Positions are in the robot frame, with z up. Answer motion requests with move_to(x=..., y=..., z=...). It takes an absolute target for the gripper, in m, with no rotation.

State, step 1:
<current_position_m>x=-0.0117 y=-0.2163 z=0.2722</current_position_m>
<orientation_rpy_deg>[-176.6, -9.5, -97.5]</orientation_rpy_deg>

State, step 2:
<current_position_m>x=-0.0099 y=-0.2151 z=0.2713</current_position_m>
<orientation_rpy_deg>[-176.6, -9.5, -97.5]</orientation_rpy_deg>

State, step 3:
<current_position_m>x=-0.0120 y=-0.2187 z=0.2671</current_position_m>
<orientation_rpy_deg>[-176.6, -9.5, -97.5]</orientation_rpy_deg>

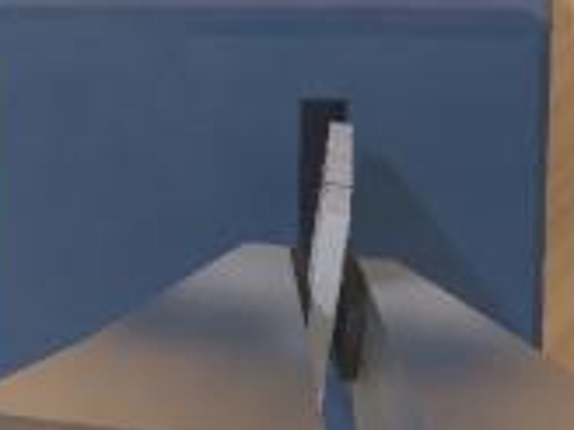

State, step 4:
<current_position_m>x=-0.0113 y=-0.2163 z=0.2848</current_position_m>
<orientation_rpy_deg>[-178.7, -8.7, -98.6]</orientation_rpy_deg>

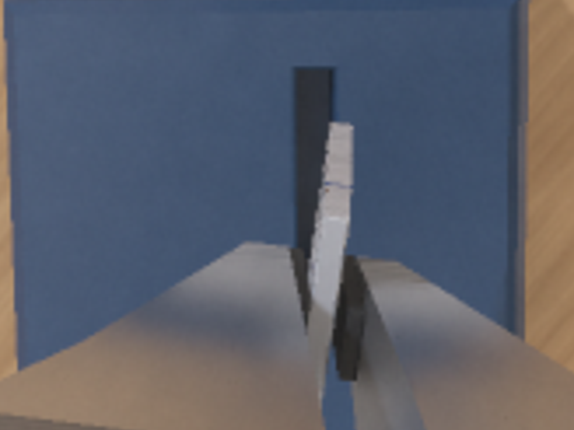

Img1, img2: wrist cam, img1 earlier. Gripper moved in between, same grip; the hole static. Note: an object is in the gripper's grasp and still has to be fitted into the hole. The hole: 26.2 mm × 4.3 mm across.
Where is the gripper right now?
x=-0.0113 y=-0.2163 z=0.2848

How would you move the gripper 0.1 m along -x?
move_to(x=-0.1113, y=-0.2163, z=0.2848)
